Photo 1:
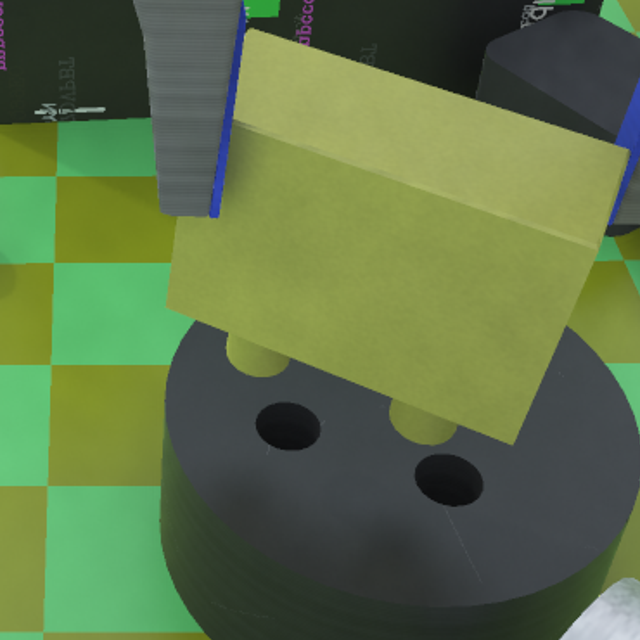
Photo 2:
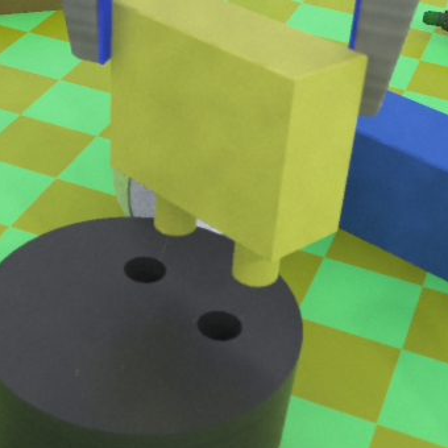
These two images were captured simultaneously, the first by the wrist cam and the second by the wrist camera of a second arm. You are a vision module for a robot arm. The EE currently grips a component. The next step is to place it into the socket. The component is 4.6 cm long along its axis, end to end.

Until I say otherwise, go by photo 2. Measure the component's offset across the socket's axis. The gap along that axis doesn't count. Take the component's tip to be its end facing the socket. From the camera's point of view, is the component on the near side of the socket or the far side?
The near side.
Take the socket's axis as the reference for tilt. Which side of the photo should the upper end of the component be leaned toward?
The right.
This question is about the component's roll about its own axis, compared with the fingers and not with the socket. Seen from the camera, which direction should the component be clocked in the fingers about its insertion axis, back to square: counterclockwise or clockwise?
counterclockwise
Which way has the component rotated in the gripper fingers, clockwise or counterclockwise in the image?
Clockwise
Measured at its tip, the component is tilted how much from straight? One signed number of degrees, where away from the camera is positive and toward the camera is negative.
-5°
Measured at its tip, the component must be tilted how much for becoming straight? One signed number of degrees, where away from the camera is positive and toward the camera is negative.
+5°
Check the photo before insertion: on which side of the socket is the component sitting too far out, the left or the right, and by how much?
The right, 6 mm
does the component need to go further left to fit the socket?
yes
